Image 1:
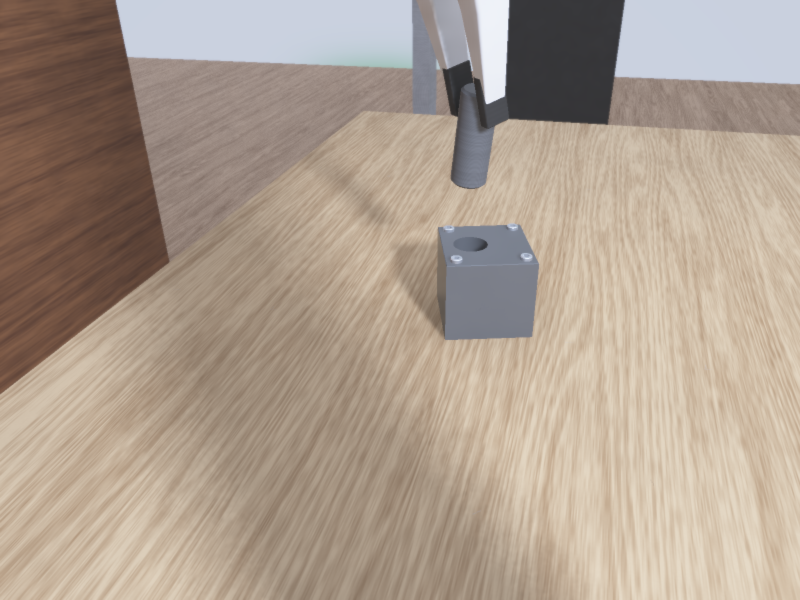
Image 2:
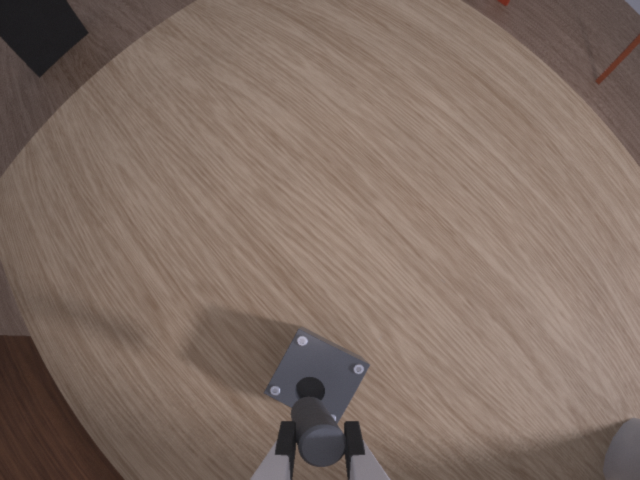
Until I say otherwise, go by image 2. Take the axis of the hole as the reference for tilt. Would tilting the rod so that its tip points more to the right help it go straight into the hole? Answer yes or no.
yes

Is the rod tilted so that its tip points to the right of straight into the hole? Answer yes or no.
no

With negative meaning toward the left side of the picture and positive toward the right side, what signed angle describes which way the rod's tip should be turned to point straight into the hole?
+8°

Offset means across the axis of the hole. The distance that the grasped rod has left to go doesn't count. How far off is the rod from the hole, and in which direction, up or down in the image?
3 mm down

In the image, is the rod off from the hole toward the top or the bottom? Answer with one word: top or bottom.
bottom

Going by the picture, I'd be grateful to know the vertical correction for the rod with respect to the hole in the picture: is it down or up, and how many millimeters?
Up, 3 mm
